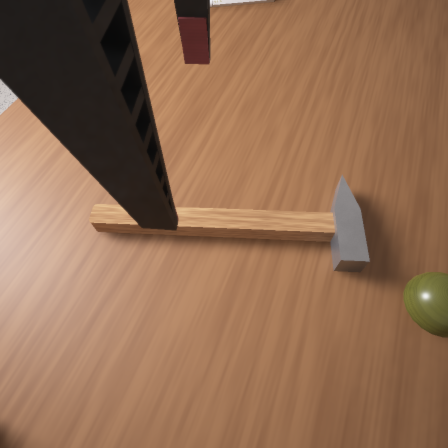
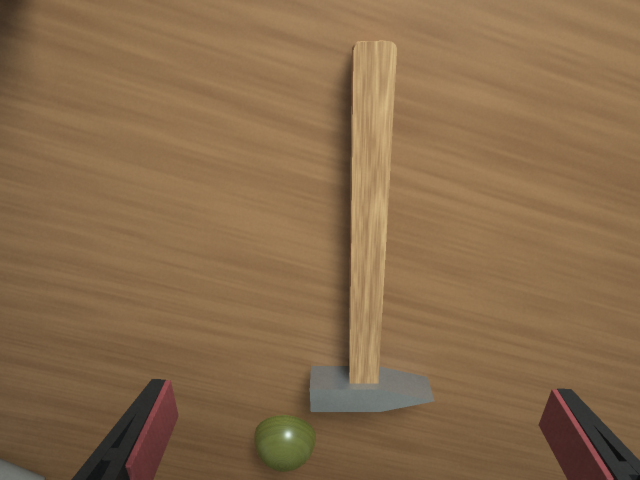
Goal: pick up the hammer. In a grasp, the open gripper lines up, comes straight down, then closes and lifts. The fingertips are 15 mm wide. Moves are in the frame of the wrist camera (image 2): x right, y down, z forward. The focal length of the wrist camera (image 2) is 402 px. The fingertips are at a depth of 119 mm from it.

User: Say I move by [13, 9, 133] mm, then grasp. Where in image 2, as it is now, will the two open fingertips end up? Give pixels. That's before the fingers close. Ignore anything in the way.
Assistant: [272, 329] and [446, 333]

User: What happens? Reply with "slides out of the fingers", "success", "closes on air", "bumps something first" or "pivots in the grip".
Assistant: success
